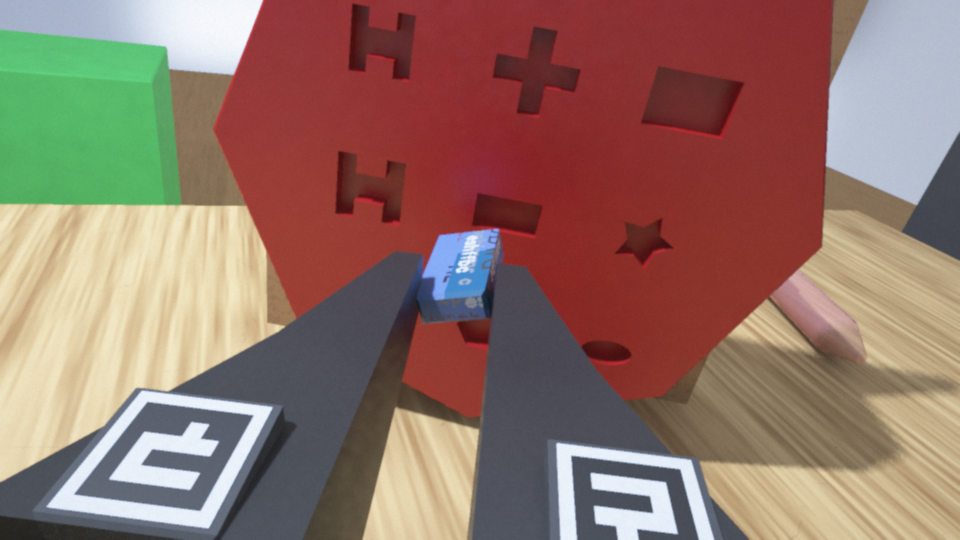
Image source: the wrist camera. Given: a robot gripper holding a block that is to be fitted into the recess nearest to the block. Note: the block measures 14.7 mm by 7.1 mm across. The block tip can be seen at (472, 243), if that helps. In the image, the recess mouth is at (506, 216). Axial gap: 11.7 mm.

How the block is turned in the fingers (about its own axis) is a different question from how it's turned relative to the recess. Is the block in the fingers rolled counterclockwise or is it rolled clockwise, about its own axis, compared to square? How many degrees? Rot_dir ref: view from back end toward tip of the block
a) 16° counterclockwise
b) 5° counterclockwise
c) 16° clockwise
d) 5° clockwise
a
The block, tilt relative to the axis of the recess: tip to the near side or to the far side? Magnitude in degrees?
Near side, 3°
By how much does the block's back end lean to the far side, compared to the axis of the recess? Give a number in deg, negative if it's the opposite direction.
3
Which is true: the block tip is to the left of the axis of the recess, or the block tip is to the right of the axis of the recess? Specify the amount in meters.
Left, 0.0072 m
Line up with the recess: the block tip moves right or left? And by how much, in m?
Right, 0.0072 m
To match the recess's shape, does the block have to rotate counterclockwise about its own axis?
No
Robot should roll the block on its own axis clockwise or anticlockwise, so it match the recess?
clockwise
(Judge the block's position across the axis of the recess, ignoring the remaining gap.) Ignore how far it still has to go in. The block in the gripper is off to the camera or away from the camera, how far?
Away from the camera, 3.9 mm.
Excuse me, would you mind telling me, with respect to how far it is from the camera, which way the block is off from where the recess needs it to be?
Too far from the camera
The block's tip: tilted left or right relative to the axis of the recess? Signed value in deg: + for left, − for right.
-2
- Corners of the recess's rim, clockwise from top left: (477, 192), (542, 205), (535, 238), (471, 226)
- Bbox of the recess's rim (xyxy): [471, 192, 542, 238]
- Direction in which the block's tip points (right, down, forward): [0.13, -0.51, 0.85]
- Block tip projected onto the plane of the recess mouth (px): (477, 224)
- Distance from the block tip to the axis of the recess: 0.0082 m
